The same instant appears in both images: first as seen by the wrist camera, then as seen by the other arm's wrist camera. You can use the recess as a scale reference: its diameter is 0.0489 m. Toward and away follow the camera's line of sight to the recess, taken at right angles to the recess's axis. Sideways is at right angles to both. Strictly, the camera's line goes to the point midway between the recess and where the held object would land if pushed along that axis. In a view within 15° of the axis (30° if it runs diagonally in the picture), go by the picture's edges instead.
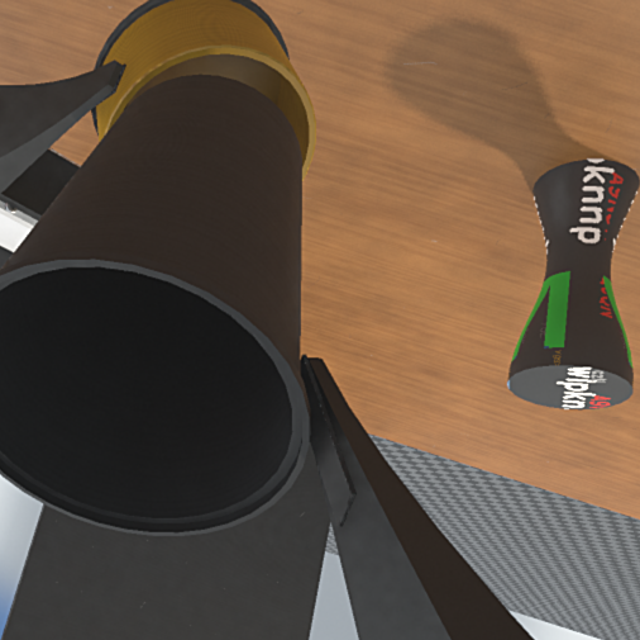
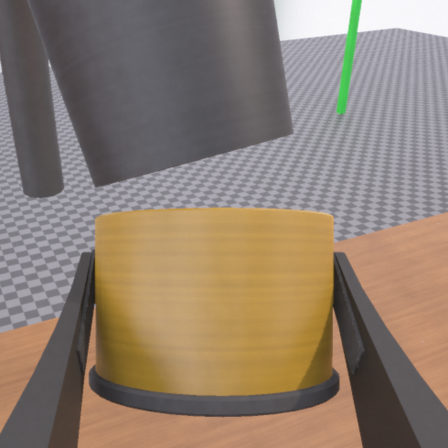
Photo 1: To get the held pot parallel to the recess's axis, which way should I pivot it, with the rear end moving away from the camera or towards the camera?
Away
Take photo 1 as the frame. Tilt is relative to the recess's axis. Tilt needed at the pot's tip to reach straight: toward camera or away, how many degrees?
Toward, 7°
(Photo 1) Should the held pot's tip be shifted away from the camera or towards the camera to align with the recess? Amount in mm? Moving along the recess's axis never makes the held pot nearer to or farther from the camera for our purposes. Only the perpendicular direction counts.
Away, 3.5 mm
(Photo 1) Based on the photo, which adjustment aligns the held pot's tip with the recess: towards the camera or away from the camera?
Away
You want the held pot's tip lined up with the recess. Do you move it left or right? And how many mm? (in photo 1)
Right, 2.8 mm
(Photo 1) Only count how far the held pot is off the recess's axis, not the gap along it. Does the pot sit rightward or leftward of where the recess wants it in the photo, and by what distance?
Leftward, 2.8 mm
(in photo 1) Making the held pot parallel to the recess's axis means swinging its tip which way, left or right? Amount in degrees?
Left, 16°
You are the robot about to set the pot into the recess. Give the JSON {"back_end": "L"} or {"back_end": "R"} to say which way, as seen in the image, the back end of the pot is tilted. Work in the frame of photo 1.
{"back_end": "L"}
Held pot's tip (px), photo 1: (200, 173)
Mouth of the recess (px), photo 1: (207, 155)
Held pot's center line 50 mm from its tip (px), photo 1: (154, 300)
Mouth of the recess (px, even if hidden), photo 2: (212, 218)
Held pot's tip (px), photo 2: (192, 161)
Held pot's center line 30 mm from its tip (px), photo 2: (157, 22)
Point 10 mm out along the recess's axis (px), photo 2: (212, 173)
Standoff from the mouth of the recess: 12.8 mm
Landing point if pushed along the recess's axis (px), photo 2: (192, 218)
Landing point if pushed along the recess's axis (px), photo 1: (193, 147)
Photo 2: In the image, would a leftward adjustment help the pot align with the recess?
No
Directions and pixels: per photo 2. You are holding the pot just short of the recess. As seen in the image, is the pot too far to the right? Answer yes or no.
No
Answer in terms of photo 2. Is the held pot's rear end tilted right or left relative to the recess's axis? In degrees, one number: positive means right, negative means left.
-14
